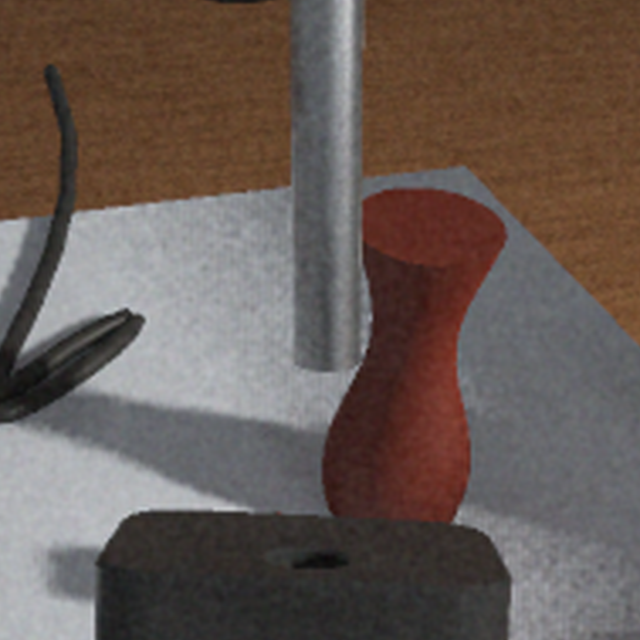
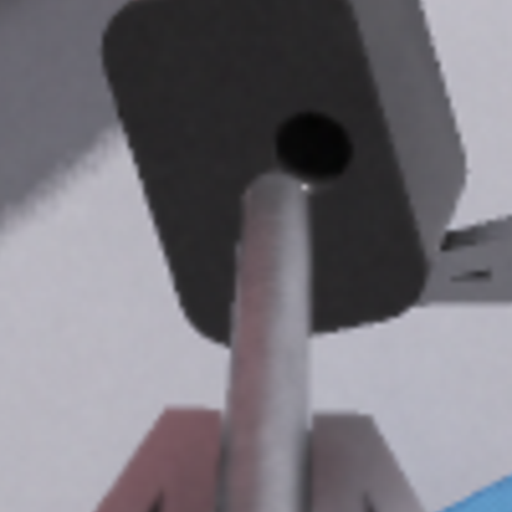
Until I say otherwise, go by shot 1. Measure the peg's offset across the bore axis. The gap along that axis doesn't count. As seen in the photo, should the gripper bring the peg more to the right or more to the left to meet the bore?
It should bring it more to the left.

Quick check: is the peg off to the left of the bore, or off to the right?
It's off to the right.

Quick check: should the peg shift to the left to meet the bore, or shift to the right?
It should shift to the left.

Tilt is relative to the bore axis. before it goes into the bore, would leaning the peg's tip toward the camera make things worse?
no

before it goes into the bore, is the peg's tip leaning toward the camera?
no

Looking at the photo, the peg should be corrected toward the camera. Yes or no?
No

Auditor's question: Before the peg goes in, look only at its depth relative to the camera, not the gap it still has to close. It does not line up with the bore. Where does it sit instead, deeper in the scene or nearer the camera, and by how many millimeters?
Nearer the camera, 0.9 mm

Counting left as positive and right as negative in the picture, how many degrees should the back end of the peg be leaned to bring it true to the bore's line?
-3°

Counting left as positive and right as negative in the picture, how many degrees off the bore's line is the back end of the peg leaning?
3°

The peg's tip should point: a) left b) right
a
